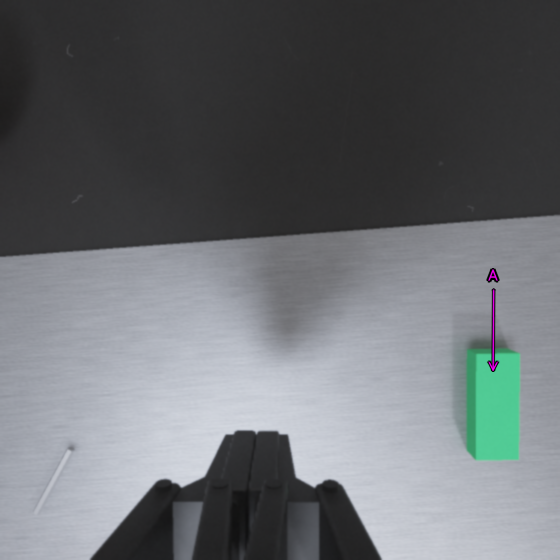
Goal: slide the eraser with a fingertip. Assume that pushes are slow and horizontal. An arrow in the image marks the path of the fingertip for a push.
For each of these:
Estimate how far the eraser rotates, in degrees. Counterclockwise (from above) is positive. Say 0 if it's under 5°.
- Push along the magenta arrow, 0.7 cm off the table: 0
